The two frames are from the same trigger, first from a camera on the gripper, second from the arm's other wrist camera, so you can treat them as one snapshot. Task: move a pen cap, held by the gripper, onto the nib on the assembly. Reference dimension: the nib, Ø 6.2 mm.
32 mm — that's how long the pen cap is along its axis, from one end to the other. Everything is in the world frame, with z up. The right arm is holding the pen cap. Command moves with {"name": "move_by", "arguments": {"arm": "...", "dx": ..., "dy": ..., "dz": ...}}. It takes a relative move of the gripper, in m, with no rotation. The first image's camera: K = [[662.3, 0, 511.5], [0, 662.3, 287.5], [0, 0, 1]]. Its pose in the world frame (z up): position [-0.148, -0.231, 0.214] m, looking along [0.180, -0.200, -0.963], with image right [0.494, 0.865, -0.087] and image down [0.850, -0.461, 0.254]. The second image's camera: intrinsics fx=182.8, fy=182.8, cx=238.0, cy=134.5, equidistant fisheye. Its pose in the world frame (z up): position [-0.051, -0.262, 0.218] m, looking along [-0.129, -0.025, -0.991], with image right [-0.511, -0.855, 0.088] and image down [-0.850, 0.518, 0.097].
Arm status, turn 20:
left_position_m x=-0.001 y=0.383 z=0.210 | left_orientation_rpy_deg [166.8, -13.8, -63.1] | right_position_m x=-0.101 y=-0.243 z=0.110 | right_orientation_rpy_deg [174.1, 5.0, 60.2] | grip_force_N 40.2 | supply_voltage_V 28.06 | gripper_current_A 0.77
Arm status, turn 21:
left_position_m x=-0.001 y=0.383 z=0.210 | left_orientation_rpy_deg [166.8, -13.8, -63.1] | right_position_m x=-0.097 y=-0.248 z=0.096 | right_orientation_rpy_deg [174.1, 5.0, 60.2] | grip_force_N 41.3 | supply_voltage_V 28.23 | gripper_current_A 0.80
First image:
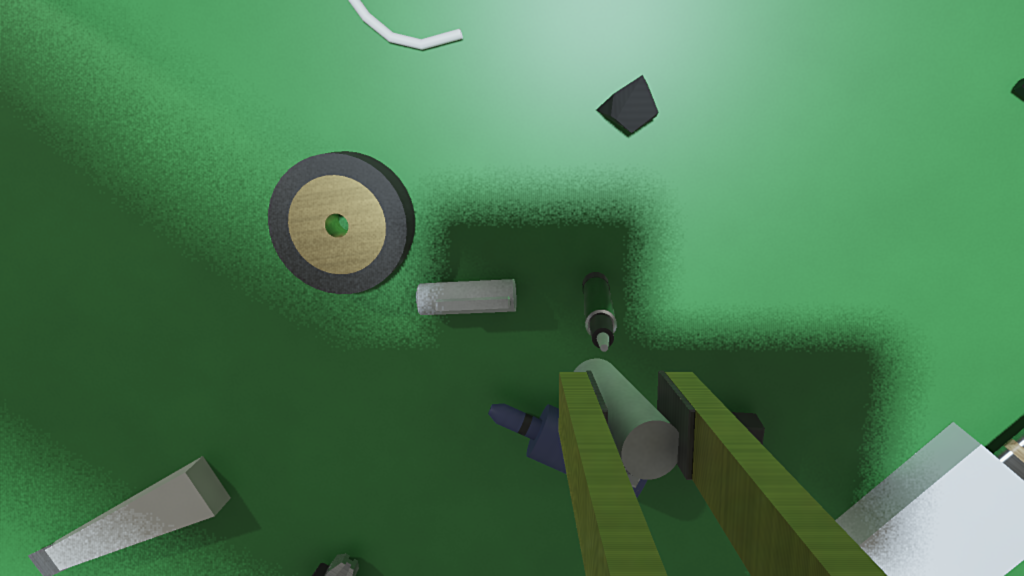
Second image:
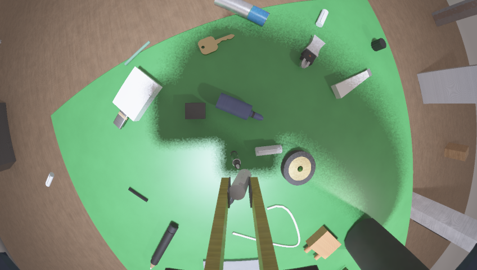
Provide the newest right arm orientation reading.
[174.1, 5.0, 60.2]
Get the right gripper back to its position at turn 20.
{"name": "move_by", "arguments": {"arm": "right", "dx": -0.004, "dy": 0.005, "dz": 0.014}}
